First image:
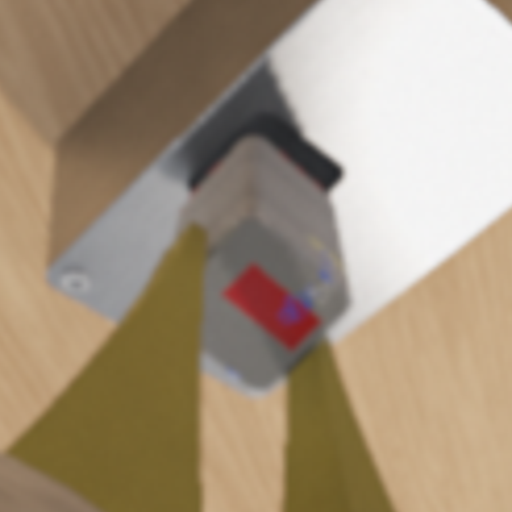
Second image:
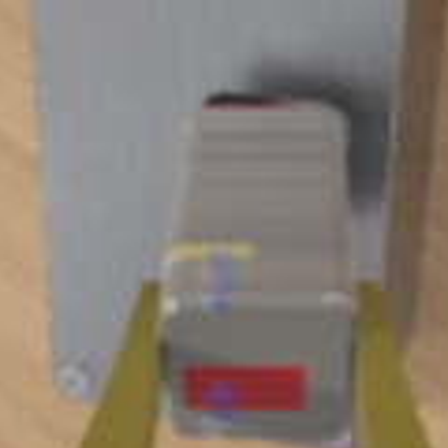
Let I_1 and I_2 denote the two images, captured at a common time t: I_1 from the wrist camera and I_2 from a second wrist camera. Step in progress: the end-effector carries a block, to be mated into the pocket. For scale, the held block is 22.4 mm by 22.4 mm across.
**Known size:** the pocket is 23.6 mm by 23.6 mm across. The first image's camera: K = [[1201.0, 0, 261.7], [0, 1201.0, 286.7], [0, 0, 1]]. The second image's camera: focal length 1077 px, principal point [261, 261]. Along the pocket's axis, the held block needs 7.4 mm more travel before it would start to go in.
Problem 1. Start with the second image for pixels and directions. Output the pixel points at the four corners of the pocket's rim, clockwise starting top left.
[202, 88], [351, 106], [341, 251], [201, 228]

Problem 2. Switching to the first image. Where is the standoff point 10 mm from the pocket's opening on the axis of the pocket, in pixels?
[272, 213]

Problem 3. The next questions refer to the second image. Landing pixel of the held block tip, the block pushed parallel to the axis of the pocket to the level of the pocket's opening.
[278, 154]

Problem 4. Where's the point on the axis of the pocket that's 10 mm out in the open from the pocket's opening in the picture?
[252, 193]

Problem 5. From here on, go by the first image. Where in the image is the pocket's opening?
[267, 179]

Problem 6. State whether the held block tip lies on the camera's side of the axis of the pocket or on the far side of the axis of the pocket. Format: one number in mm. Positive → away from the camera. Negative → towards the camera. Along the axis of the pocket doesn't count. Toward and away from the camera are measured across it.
1.3

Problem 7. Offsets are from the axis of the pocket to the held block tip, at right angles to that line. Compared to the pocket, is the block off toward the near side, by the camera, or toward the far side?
Toward the far side, 1.3 mm.

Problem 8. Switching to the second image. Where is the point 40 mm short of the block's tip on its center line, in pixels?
[259, 349]

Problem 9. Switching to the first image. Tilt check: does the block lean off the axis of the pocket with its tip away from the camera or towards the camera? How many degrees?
Away, 21°

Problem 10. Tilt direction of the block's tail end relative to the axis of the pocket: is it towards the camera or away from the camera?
Towards

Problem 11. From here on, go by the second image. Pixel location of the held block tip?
[263, 169]

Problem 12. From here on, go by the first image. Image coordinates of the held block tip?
[257, 211]

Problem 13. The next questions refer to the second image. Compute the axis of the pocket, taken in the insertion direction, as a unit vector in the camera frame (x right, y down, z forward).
[0.31, -0.40, 0.86]

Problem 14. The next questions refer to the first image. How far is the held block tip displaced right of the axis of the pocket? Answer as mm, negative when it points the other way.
-2.7

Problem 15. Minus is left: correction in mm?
2.7 mm

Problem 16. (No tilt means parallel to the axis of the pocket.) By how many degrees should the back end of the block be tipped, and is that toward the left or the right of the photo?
2°, toward the right.

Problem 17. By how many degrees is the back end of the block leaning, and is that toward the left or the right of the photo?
2°, toward the left.

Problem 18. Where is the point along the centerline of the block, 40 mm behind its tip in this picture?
[256, 295]

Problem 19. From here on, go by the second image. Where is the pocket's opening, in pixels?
[272, 170]

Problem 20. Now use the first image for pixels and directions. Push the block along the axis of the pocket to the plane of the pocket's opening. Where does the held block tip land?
[254, 186]

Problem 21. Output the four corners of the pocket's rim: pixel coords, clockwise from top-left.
[178, 187], [264, 105], [355, 172], [270, 246]

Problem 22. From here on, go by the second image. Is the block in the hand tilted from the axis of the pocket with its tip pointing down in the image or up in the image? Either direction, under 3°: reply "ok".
Up
